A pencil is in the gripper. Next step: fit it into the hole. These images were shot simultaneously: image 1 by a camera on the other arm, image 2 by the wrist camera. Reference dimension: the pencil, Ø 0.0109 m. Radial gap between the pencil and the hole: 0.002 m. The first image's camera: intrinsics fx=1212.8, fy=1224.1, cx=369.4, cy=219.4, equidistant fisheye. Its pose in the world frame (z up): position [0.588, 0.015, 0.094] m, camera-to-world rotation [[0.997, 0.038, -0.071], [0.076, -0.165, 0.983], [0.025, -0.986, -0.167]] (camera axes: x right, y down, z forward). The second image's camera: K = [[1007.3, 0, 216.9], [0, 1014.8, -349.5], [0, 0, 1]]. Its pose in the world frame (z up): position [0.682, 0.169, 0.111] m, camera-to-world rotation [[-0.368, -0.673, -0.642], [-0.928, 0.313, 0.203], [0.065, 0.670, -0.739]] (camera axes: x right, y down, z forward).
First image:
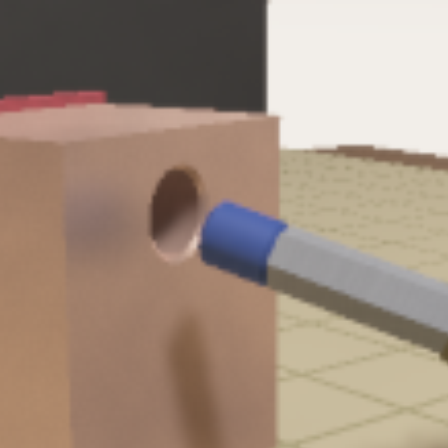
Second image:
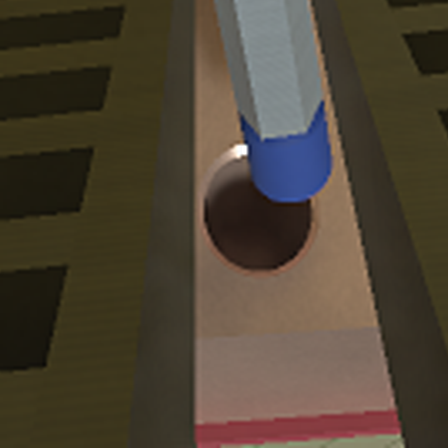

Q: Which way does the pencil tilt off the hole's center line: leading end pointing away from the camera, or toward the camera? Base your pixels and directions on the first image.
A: Toward
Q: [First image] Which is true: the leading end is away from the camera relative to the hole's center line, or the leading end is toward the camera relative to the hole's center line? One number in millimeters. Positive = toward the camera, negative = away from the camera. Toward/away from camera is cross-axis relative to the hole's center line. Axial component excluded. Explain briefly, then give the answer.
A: The first image: leading end at [211, 230], hole at [179, 213]
The second image: leading end at [291, 167], hole at [258, 207]
Let g be the gap along the axis, d the offset away from the first image's camera, and s the offset downward in the first image
s ≈ 2.1 mm
In the first image it looks 5.6 mm out along the axis: 0.81 g + 0.59 d = 5.6
In the second image it looks 3.5 mm across the axis (right is positive): -1.0 d - 0.05 s = 3.5
Solving: g = 9.5 mm, d = -3.6 mm
Answer: 3.6
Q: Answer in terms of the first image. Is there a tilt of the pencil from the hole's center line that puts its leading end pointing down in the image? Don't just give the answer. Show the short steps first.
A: Leading end at [211, 230]
30 mm back along its center line: [378, 294]
If it were straight, that would be at [373, 251]
The difference has a component of 42.8 px down in the image
At about 6.5 px/mm, that's 42.8 / 6.5 = 6.6 mm
Its back end leans asin(6.6 / 30) = 13° that way, so its leading end points up in the image
Answer: No
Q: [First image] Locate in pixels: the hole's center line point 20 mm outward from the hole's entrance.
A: [278, 225]
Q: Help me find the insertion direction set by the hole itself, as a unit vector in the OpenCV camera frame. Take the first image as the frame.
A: [-0.88, -0.10, 0.45]
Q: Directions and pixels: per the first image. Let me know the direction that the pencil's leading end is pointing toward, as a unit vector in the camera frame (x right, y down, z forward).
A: [-0.91, -0.33, 0.25]
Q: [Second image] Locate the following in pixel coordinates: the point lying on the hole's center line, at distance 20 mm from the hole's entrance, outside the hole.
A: [267, 146]
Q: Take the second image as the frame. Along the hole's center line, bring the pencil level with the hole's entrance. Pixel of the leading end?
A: [286, 195]
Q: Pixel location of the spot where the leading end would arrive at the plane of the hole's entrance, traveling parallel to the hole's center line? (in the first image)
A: [165, 224]
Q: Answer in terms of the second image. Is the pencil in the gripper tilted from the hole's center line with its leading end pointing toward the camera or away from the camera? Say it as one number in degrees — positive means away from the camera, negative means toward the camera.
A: -12
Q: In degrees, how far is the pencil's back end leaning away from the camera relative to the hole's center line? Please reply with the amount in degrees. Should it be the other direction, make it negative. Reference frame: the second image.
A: 12
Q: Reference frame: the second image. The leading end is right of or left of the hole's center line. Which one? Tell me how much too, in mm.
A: Right, 3.5 mm
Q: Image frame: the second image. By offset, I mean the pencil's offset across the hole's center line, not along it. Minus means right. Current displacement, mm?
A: -3.5 mm
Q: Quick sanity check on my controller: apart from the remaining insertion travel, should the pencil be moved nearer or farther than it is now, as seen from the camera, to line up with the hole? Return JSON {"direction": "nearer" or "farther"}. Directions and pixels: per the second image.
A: {"direction": "nearer"}
